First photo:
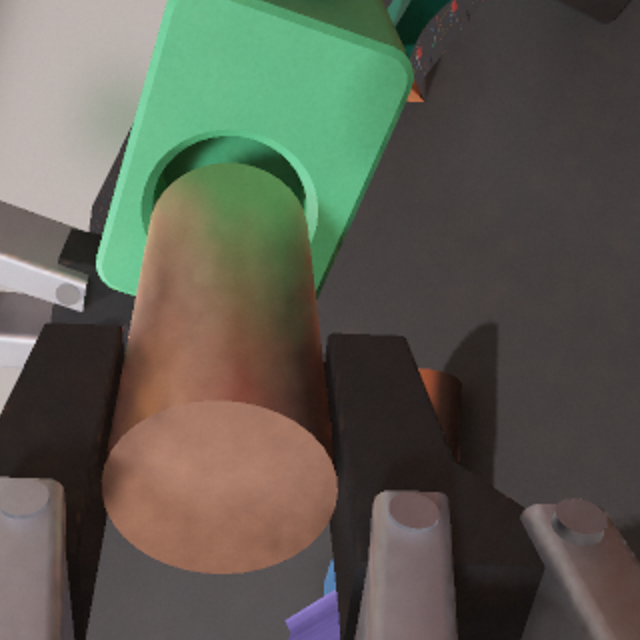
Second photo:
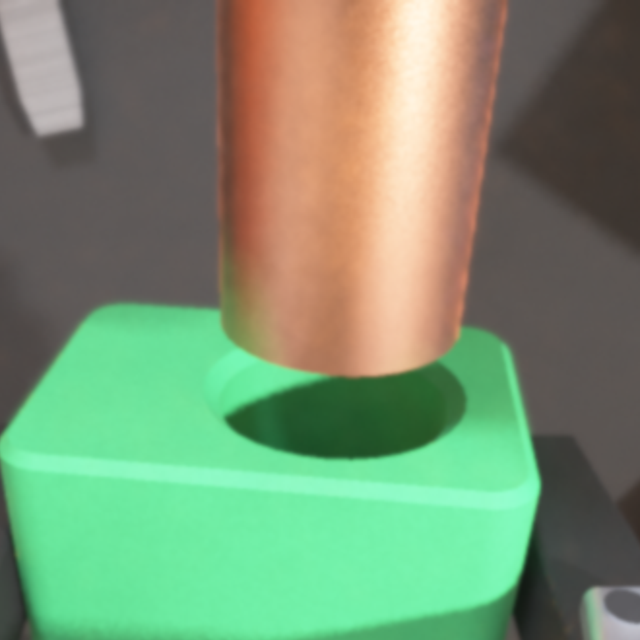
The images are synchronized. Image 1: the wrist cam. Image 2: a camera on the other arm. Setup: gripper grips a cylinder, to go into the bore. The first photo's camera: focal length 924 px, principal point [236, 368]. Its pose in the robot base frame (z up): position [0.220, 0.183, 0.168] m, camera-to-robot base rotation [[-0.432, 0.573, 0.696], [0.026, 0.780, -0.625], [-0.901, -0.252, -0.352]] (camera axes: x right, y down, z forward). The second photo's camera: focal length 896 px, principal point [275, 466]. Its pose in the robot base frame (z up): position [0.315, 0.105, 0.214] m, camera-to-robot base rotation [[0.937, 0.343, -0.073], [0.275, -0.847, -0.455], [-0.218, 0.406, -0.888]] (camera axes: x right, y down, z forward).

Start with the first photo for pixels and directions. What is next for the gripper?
It's lined up and straight, so guide it straight in.
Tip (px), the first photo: [228, 237]
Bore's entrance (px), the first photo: [229, 214]
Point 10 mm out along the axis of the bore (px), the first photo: [228, 243]
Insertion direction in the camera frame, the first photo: [0.01, -0.59, 0.81]
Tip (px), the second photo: [338, 320]
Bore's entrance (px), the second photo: [334, 388]
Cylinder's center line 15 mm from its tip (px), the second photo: [348, 174]
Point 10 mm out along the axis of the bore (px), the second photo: [340, 303]
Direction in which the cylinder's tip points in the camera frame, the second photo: [-0.02, 0.83, 0.55]
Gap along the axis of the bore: 8 mm
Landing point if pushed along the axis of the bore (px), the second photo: [334, 388]
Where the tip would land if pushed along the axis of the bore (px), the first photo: [229, 214]
